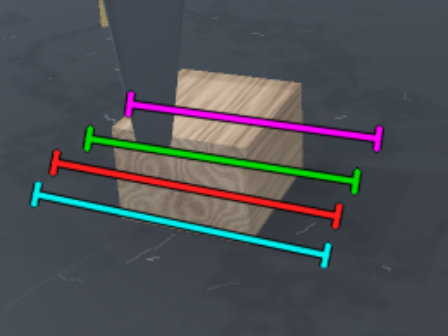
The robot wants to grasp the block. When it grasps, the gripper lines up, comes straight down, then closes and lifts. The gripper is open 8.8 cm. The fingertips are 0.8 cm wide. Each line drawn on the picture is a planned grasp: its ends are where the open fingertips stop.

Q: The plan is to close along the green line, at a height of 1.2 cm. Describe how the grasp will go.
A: It's held firmly, and lifts cleanly.
